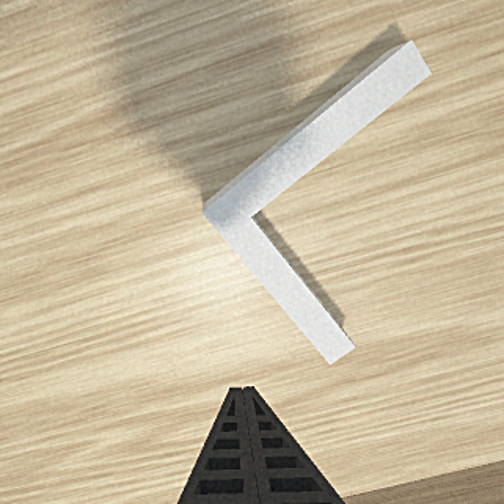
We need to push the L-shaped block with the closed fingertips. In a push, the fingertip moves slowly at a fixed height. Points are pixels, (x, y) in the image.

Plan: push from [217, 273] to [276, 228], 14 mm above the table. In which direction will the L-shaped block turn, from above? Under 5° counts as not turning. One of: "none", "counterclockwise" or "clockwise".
none
